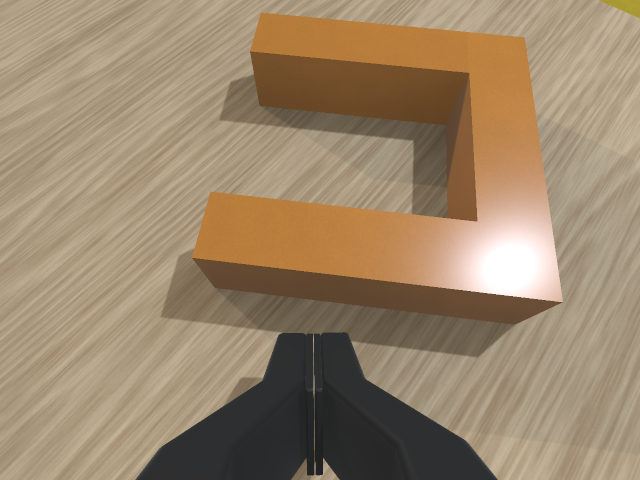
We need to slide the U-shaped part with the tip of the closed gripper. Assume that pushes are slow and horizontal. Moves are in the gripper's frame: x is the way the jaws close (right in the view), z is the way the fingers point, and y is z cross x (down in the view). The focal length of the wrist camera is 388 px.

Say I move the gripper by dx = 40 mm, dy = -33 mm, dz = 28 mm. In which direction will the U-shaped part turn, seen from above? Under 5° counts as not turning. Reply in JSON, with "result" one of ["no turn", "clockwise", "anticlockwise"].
{"result": "anticlockwise"}

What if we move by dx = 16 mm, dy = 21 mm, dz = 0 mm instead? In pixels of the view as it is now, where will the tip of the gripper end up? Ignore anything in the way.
(372, 434)

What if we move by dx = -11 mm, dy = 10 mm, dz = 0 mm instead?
(273, 401)

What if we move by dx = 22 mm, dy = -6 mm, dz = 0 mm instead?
(397, 350)

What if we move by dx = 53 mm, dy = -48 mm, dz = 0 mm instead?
(536, 190)
